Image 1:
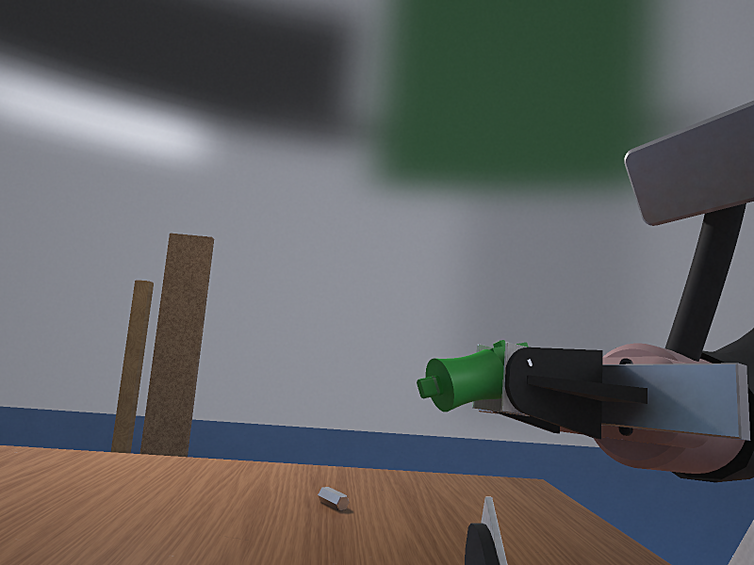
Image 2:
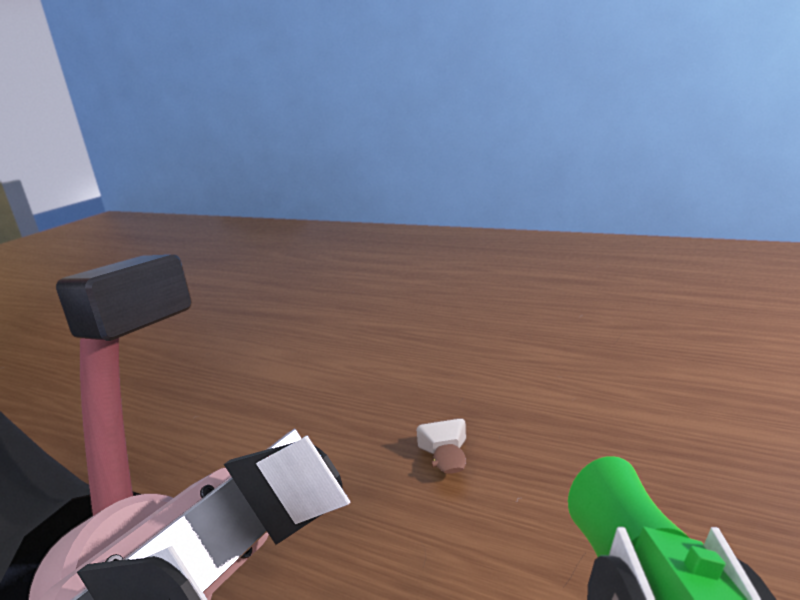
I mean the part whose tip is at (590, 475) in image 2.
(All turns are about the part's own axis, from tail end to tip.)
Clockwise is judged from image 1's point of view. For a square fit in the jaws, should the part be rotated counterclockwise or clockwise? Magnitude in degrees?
clockwise, 16 deg
